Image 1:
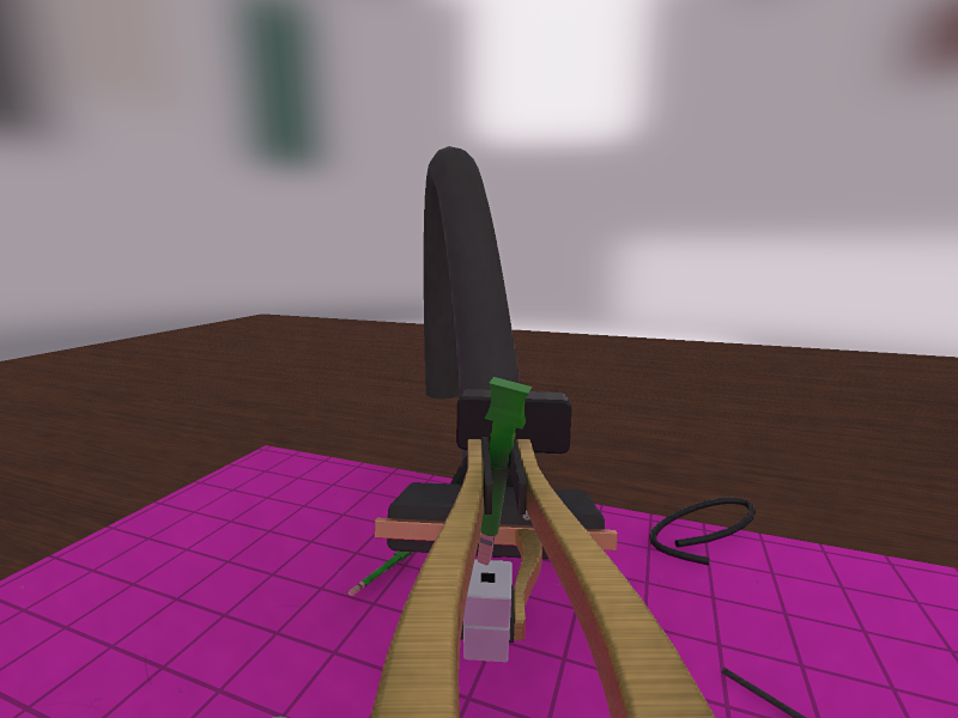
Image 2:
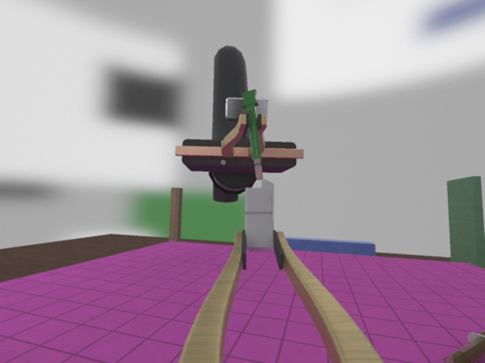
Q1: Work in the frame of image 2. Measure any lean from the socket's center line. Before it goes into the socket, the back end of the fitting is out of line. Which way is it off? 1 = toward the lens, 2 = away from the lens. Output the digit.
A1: 1

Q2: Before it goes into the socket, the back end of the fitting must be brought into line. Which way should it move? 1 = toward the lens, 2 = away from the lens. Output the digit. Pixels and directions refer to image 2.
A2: 2

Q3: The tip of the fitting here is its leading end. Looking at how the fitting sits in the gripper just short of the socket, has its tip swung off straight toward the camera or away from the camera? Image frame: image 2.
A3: Its tip has swung 4.0° away from the camera.

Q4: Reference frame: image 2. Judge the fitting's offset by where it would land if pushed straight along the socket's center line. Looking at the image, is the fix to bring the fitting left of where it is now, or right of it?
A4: The fix is to bring it left.

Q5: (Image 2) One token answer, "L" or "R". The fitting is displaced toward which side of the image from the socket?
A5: R

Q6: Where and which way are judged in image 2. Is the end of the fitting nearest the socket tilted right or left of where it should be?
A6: right

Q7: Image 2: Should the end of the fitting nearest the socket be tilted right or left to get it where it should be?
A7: left

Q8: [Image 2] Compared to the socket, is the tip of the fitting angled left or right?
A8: Right.
